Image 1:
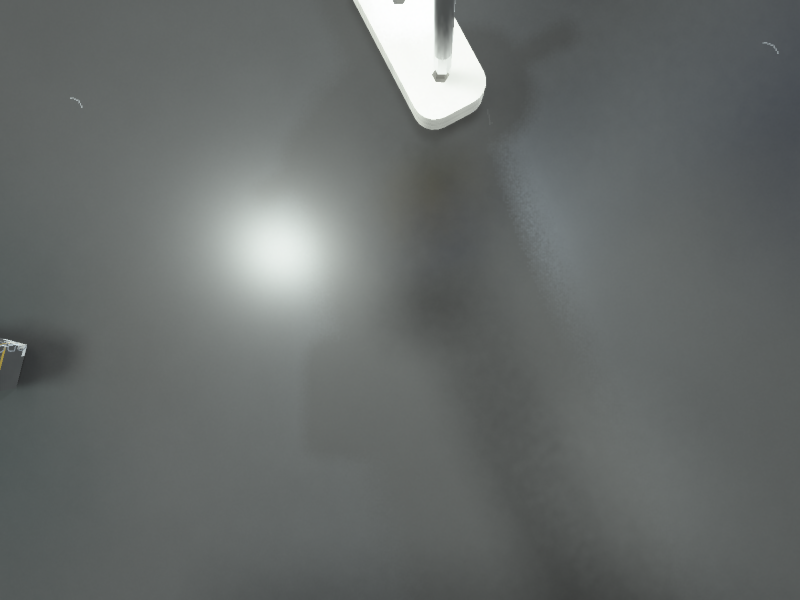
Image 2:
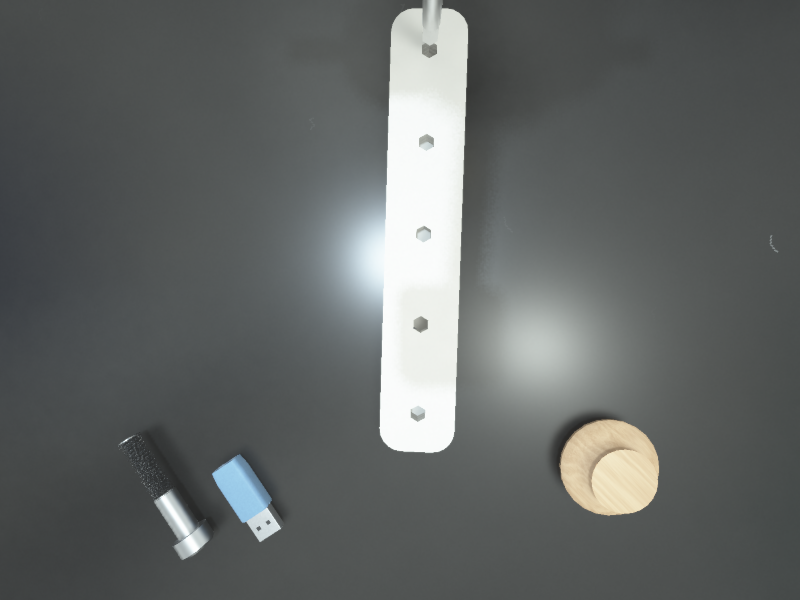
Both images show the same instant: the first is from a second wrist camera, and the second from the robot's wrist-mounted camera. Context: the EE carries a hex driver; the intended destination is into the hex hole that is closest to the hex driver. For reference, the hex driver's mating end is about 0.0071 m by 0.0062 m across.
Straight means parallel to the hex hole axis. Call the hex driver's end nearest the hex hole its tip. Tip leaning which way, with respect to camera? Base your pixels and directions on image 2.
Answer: Away from the camera.

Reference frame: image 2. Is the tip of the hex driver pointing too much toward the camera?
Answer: No

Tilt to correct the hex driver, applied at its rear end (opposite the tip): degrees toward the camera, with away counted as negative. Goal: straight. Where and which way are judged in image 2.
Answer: -2°

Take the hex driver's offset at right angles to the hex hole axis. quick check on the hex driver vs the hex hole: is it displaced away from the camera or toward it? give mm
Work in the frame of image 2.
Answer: away from the camera, 1 mm
